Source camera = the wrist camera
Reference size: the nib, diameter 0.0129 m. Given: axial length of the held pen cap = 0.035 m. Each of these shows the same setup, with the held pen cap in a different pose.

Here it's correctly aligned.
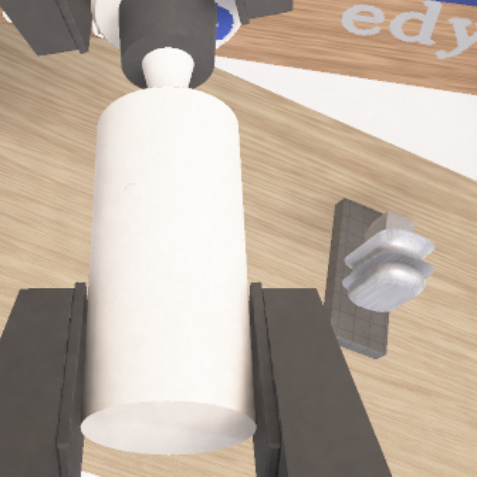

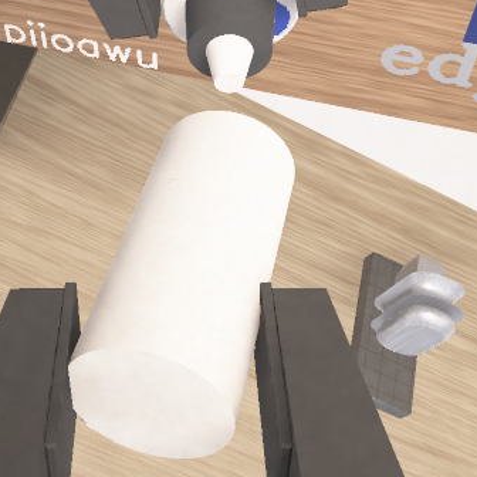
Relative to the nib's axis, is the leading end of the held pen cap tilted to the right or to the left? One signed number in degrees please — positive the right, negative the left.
11
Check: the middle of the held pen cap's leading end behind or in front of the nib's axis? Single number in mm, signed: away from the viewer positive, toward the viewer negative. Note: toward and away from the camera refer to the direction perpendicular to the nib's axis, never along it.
-0.1
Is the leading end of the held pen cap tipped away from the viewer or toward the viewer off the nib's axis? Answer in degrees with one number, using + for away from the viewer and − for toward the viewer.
12
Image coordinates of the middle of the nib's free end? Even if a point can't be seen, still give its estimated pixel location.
x=228, y=83

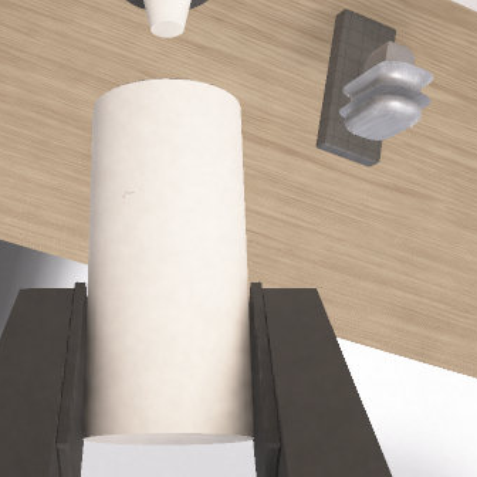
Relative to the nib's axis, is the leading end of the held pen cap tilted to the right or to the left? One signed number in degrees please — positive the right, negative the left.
0
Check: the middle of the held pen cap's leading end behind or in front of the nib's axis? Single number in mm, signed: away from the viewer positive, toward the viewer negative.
-0.1
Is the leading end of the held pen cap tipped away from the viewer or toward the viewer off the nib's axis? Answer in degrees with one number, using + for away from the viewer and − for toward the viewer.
0
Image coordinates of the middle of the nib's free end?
x=167, y=29

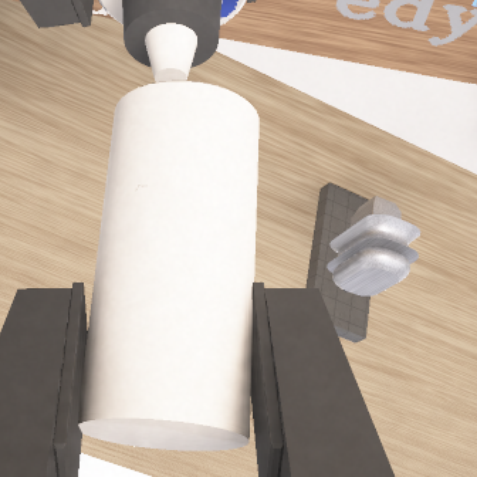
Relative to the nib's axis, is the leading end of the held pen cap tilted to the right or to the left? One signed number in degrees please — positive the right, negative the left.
4
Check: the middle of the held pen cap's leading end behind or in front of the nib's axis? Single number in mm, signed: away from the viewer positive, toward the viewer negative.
-0.2
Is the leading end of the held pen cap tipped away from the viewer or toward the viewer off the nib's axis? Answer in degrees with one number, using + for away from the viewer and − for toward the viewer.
-6
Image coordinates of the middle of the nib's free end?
x=170, y=78

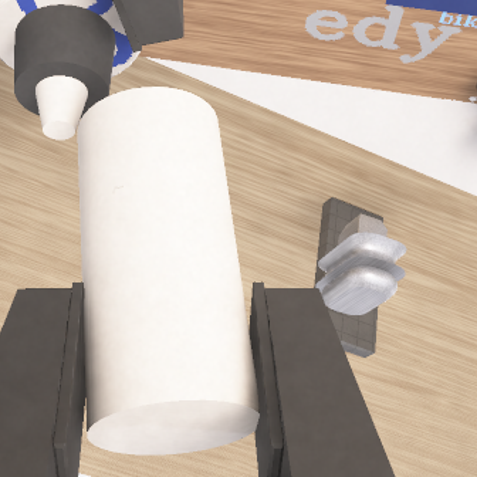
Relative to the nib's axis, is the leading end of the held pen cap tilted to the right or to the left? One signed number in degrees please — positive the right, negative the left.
-4
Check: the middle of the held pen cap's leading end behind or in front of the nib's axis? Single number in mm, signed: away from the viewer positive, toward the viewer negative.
-1.9
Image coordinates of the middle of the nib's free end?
x=59, y=130

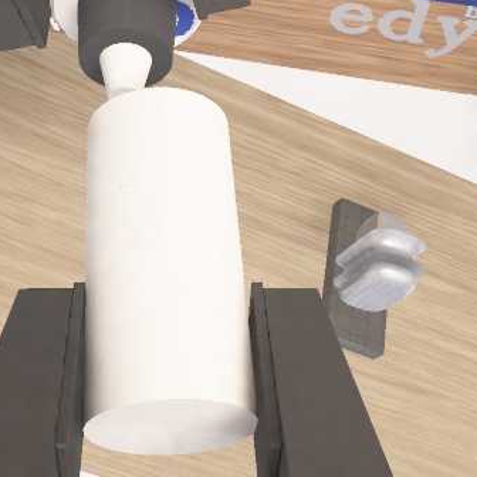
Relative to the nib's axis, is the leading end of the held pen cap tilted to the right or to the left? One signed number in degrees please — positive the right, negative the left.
-2
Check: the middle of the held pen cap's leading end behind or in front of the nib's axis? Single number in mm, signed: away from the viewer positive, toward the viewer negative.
1.3
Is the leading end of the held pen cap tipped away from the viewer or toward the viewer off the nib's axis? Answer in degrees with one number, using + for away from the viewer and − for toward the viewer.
1
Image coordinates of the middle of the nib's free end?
x=124, y=97

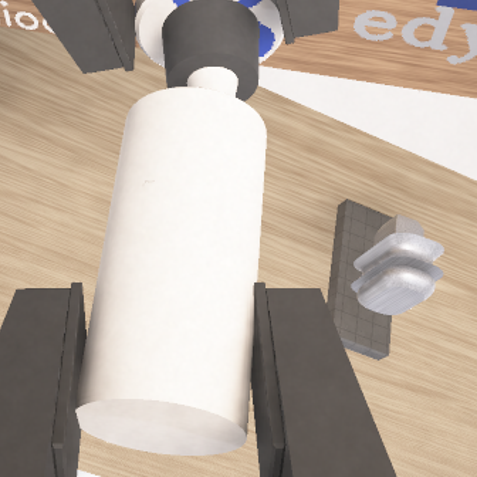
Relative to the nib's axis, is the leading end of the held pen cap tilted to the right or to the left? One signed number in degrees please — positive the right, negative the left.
7
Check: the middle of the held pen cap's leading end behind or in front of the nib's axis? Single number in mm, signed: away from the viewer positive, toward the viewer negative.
-2.9
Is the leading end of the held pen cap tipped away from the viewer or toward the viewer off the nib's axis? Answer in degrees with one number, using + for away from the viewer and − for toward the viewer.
0
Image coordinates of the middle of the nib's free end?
x=213, y=119

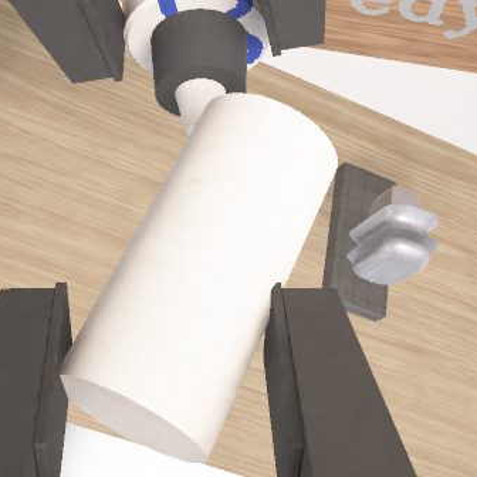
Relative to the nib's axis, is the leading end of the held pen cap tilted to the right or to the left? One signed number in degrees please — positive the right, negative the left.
26
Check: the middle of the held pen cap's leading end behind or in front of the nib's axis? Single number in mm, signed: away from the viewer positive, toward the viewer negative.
-5.6
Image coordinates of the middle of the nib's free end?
x=201, y=131
